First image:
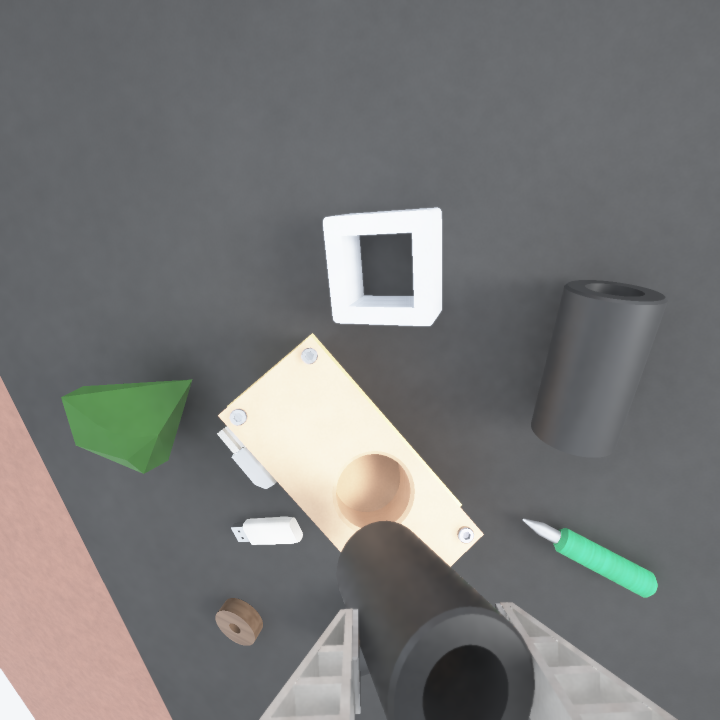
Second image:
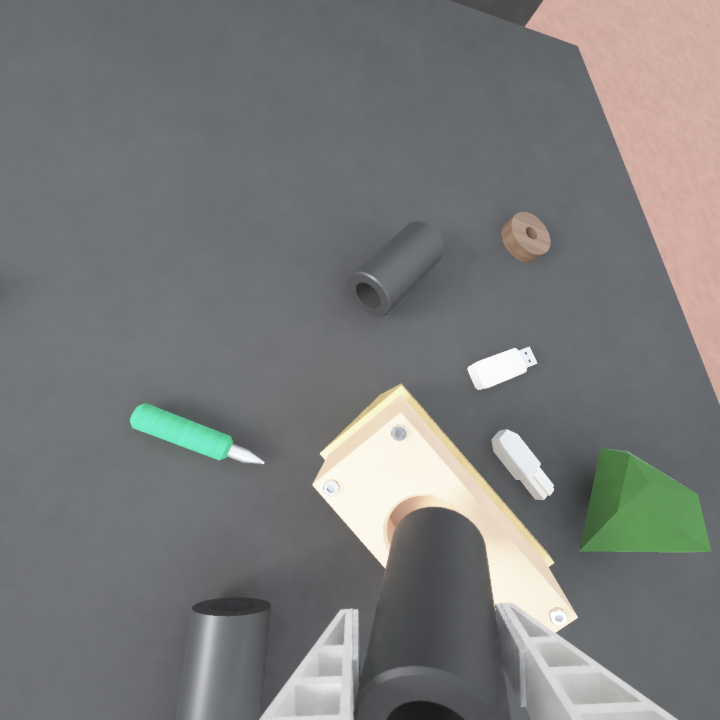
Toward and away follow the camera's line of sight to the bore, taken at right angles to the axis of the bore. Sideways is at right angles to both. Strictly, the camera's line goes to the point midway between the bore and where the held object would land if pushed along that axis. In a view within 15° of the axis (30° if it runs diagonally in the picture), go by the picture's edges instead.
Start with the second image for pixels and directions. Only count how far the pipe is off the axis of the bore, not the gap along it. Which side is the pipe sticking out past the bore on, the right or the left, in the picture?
right

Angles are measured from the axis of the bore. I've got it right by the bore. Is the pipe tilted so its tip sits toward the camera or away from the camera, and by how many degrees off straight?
Tip toward the camera, 3°

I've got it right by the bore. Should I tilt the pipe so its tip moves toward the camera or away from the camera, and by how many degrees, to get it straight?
Tip away from the camera, 3°

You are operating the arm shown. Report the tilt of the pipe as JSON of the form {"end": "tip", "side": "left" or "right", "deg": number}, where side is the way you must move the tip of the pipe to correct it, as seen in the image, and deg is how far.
{"end": "tip", "side": "left", "deg": 7}

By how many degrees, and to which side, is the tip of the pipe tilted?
7° to the right

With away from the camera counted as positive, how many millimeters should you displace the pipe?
13 mm

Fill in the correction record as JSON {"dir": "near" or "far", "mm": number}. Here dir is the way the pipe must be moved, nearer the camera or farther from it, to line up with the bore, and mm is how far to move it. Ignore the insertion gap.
{"dir": "far", "mm": 13}

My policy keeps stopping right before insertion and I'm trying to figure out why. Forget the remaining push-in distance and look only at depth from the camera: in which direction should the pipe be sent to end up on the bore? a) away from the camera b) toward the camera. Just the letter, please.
a
